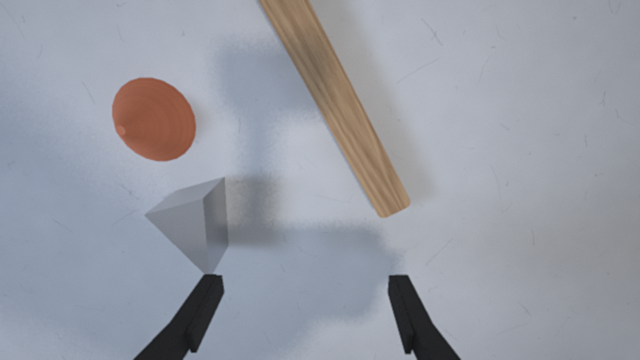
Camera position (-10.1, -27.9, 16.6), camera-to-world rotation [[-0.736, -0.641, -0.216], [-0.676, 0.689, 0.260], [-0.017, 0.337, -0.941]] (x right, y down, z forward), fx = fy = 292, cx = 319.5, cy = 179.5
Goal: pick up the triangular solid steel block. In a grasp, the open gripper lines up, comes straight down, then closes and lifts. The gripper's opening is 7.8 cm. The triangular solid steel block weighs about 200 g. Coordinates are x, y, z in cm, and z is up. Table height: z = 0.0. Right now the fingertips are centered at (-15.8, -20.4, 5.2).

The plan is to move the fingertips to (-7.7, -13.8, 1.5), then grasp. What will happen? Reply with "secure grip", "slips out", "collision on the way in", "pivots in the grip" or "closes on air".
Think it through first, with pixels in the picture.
Open fingertips: (69, 231) and (199, 230)
Their height above the table: 1.5 cm
Way in: a finger hits the triangular solid steel block at (187, 255).
Answer: collision on the way in
